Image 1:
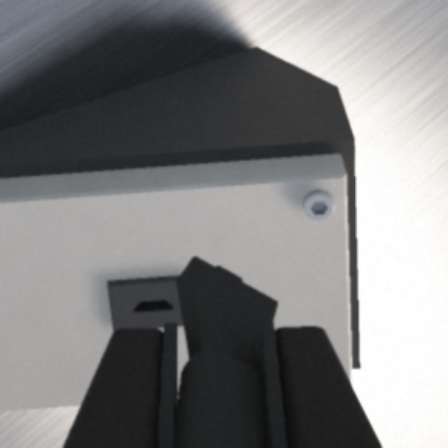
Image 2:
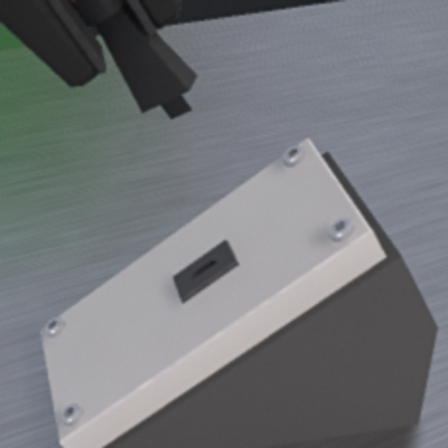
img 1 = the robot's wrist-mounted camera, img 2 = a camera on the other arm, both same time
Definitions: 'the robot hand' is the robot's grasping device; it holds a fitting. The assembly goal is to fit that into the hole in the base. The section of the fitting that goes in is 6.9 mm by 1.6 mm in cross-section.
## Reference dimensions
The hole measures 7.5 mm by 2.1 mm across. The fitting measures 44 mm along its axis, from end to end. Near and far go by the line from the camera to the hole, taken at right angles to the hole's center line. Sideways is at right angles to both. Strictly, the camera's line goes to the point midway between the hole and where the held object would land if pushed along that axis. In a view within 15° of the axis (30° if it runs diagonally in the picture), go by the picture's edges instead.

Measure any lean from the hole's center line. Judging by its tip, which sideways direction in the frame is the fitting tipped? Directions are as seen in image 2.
Right
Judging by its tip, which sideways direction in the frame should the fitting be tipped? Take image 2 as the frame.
Left
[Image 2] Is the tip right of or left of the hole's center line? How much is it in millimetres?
right, 17 mm
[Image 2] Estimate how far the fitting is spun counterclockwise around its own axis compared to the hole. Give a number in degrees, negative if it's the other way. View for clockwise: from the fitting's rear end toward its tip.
-35.3
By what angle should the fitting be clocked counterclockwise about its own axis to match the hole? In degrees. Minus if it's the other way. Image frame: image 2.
35.3
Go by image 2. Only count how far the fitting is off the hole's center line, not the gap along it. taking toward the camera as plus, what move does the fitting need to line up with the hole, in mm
+21 mm
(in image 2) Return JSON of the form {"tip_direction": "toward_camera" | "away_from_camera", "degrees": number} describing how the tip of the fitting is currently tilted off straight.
{"tip_direction": "toward_camera", "degrees": 4.1}
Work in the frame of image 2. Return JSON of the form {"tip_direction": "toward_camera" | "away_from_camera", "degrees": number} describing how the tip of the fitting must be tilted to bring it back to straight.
{"tip_direction": "away_from_camera", "degrees": 4.1}
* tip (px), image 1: (228, 275)
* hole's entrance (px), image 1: (153, 306)
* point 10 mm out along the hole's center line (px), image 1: (150, 342)
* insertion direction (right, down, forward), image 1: [-0.03, -0.32, 0.95]
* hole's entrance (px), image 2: (203, 268)
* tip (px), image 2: (182, 113)
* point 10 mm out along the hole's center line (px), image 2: (179, 237)
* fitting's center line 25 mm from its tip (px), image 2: (109, 11)
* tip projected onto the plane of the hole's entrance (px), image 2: (233, 189)
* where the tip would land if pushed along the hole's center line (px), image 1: (224, 199)
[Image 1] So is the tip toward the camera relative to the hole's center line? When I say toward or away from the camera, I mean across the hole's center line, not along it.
yes
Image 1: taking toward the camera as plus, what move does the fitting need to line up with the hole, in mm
-24 mm
